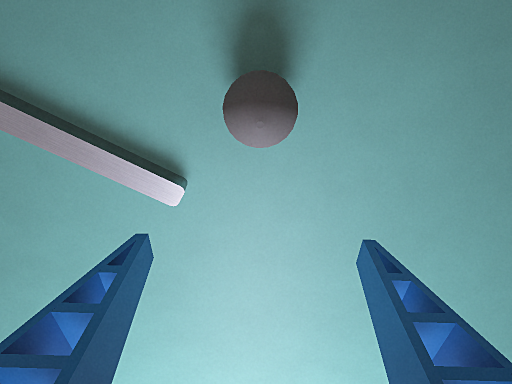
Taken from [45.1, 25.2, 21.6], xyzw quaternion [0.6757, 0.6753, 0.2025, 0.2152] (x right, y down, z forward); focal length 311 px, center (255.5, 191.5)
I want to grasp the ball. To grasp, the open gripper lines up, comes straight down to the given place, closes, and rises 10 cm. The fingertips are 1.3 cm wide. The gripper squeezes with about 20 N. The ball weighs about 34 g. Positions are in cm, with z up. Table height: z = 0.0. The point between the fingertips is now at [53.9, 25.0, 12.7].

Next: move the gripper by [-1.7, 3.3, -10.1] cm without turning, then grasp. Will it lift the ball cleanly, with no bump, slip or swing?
No

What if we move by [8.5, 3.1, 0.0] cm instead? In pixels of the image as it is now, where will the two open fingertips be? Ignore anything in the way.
[237, 358] and [388, 362]

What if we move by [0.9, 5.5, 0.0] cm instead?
[288, 263] and [490, 269]
